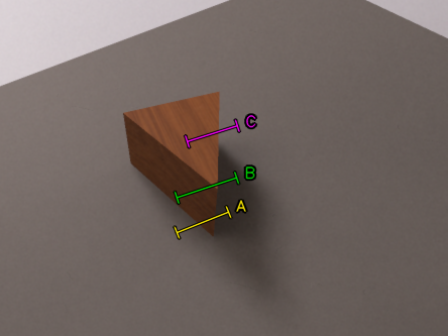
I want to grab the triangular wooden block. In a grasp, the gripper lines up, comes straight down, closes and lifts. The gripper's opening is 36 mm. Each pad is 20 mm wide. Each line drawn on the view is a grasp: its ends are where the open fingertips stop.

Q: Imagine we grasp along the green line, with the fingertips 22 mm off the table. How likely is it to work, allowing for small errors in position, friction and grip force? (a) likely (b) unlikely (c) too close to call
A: a
